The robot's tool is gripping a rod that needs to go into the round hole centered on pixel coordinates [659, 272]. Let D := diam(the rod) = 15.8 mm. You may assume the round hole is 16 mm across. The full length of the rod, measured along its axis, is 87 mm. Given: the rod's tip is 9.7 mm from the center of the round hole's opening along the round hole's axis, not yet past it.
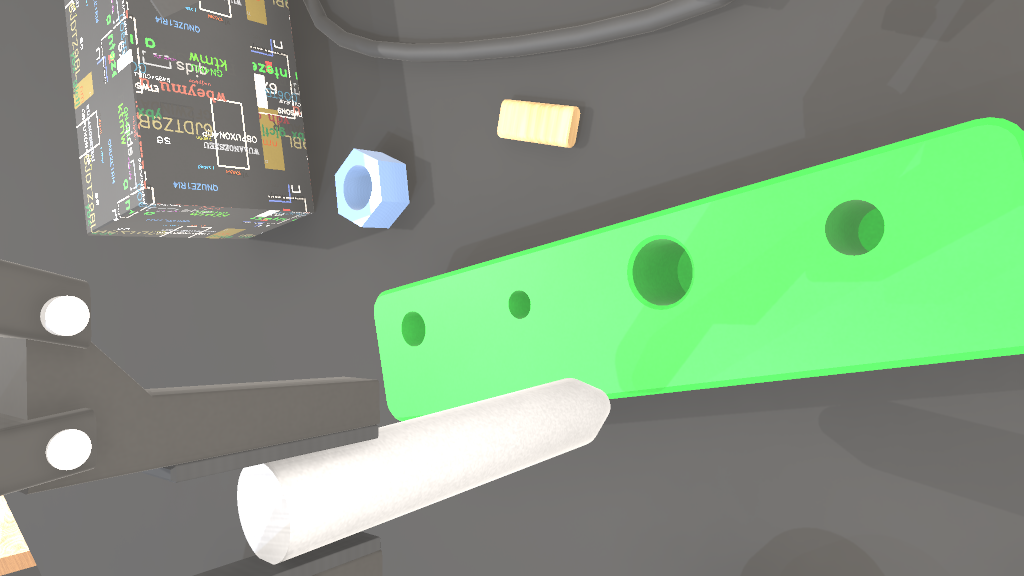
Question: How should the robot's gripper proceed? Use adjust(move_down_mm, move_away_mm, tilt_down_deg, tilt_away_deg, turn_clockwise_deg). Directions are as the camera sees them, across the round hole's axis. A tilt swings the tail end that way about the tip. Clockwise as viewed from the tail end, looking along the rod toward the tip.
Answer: adjust(-28.6, -17.5, -2, -3, 0)
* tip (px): [597, 404]
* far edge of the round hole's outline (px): [631, 278]
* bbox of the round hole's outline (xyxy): [630, 239, 690, 305]
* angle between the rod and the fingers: 5°
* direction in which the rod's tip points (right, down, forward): [0.67, -0.07, 0.74]
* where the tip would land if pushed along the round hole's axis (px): [618, 398]
